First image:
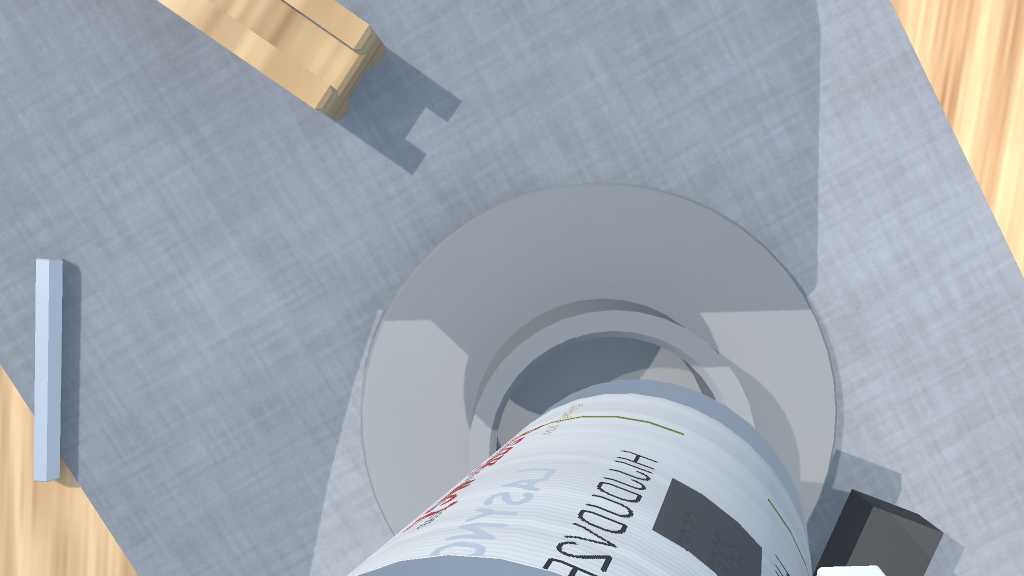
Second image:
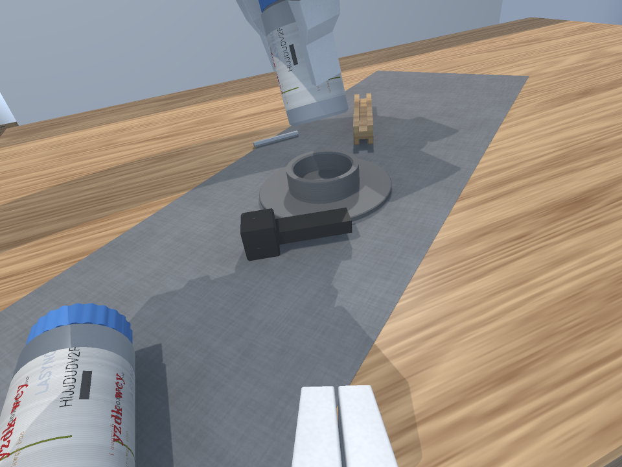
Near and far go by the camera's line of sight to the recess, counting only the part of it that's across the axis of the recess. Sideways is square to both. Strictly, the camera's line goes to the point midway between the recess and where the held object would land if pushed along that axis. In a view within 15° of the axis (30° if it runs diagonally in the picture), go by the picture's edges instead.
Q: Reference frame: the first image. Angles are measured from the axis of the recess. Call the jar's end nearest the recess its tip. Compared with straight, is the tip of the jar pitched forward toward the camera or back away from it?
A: The tip is pitched back away from the camera.
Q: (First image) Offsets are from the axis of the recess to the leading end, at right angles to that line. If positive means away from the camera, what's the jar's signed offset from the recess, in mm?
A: -1.6 mm
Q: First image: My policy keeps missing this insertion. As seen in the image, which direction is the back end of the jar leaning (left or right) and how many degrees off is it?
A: Left, 18 degrees
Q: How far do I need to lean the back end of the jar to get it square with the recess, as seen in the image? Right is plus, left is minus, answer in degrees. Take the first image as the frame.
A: 18°
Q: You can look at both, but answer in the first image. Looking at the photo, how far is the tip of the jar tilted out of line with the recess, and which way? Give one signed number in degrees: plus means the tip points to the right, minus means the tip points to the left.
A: 18°
